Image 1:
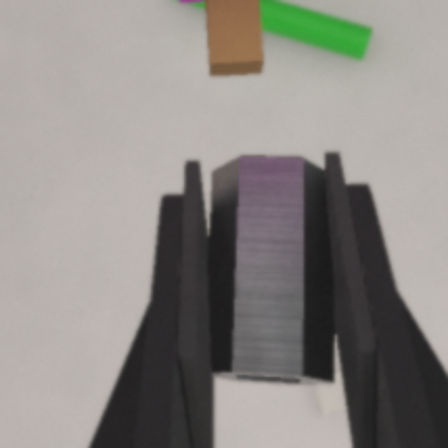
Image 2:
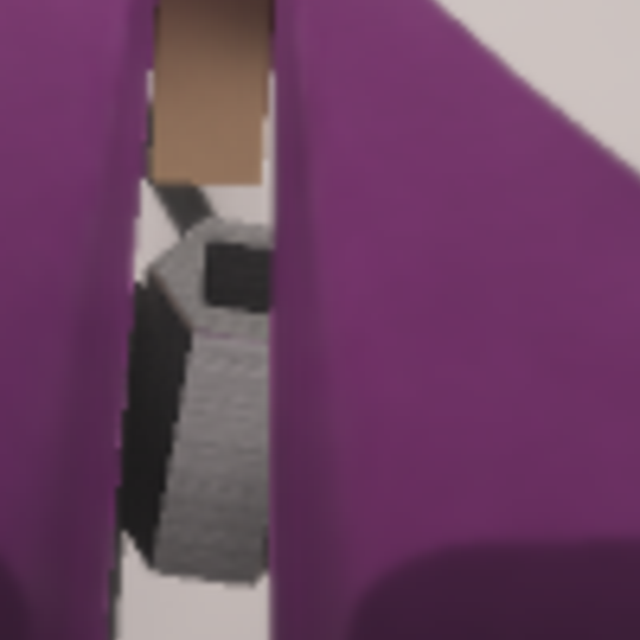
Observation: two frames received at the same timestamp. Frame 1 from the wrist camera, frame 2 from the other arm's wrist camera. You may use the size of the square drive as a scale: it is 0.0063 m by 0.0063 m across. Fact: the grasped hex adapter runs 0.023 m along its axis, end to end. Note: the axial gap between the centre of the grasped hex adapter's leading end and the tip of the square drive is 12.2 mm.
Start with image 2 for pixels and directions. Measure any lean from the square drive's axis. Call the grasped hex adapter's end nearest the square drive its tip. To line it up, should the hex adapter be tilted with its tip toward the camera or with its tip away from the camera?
Tilt it 8° with its tip toward the camera.
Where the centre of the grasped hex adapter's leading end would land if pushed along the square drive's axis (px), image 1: [264, 68]
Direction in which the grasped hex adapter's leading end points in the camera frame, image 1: [0.07, -0.92, 0.38]
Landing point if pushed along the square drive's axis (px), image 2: [266, 141]
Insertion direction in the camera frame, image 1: [-0.04, -0.97, 0.25]
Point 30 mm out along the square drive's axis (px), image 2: [195, 449]
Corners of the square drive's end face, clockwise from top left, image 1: [208, 63], [264, 60], [261, 74], [209, 77]
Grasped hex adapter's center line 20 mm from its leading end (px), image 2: [213, 490]
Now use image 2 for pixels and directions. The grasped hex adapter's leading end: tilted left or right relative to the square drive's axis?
Right
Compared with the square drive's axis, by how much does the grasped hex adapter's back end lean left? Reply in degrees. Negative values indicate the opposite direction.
6
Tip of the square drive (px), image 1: [236, 68]
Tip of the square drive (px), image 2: [208, 146]
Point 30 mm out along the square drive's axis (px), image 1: [253, 331]
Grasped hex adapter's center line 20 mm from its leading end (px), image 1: [268, 350]
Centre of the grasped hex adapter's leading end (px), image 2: [256, 278]
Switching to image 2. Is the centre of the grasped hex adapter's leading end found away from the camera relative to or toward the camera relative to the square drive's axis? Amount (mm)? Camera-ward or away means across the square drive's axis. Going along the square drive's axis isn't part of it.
Away, 0.7 mm
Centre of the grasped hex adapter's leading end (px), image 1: [272, 170]
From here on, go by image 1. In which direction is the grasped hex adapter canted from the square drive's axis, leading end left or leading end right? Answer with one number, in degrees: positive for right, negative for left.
5
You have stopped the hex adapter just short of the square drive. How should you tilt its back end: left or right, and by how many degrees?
Right, 5°
